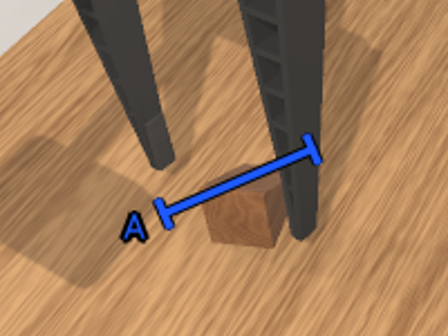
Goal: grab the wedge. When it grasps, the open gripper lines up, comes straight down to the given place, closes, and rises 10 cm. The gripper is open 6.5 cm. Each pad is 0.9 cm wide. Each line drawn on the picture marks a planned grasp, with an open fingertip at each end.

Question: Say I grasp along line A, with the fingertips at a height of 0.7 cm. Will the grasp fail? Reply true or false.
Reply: true
